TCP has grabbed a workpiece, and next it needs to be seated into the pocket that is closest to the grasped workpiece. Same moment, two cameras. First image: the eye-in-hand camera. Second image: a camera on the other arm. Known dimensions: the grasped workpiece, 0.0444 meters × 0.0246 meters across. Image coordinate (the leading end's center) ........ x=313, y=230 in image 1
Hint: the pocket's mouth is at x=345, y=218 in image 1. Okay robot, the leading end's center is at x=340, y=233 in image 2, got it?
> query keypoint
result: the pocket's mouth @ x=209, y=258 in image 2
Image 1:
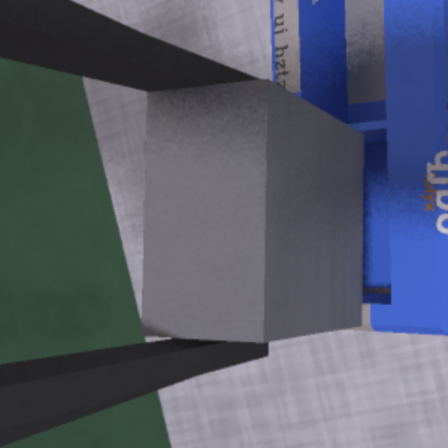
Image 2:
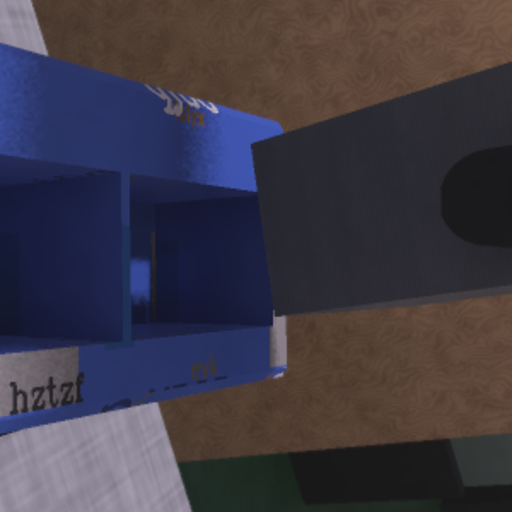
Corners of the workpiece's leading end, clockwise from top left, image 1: x=268, y=141, x=363, y=134, x=362, y=326, x=265, y=322
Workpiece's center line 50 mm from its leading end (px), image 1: x=203, y=211
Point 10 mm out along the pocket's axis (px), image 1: x=326, y=218
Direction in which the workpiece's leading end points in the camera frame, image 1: [0.40, 0.06, 0.91]
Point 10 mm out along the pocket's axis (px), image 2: x=261, y=256
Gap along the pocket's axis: 22.3 mm
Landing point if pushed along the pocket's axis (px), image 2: x=218, y=239
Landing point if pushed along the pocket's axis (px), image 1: x=356, y=228
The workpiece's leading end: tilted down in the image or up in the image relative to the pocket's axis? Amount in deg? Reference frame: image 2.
Down, 8 degrees
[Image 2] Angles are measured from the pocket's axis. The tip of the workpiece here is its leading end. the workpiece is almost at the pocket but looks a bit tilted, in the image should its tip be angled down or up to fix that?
its tip should be angled up.
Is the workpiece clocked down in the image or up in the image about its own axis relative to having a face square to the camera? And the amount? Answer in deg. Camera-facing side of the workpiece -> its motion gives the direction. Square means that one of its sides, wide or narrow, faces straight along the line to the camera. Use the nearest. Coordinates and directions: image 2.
Up, 7 degrees
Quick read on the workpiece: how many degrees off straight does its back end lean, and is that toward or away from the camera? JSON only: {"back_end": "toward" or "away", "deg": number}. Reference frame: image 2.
{"back_end": "toward", "deg": 4}
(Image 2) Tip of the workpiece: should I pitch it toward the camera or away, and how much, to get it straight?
Toward, 4°
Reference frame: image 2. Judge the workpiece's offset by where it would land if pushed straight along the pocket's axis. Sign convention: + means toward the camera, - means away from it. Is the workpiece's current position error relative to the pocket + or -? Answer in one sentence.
The error is -.
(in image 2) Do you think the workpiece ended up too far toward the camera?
No
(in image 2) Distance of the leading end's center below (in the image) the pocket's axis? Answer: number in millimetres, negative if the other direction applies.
-3.2
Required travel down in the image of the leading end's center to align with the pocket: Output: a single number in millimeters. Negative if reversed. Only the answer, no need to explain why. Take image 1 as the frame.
-2.9
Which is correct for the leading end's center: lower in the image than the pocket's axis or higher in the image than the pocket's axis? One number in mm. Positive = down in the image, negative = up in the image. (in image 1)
2.9
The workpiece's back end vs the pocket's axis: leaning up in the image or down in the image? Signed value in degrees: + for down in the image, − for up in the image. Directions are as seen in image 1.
-5
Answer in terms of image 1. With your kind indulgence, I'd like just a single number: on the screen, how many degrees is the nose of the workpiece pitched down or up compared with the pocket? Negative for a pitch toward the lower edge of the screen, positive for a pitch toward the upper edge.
-5°
